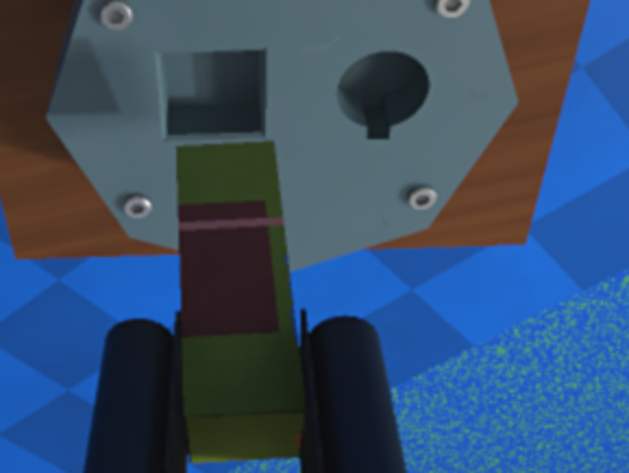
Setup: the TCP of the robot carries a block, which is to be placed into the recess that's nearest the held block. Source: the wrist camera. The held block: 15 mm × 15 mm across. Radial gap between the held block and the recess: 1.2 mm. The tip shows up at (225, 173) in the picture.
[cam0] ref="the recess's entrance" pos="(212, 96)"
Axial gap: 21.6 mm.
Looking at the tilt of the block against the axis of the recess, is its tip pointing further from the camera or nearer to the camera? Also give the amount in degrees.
12 degrees nearer

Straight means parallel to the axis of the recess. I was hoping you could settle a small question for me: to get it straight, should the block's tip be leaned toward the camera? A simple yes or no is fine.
No

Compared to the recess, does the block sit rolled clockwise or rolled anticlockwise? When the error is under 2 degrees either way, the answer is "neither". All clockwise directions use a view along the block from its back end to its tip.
neither

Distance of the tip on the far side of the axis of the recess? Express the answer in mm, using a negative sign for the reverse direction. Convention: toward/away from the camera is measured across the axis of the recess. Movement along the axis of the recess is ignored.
0.0

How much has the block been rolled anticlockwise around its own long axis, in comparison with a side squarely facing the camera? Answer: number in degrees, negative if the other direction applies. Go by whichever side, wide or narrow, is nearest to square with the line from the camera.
-2

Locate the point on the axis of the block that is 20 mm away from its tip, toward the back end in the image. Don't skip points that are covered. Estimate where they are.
(233, 279)

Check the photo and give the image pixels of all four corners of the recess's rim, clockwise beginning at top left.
(159, 56), (261, 52), (261, 134), (166, 137)

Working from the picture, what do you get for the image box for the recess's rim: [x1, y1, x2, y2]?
[159, 52, 261, 137]

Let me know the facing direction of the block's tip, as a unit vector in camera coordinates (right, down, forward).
[-0.04, -0.79, 0.61]

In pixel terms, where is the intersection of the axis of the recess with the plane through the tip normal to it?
(213, 173)

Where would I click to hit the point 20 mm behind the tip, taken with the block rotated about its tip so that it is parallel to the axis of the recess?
(228, 261)

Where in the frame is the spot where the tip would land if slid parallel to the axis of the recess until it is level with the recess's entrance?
(222, 96)
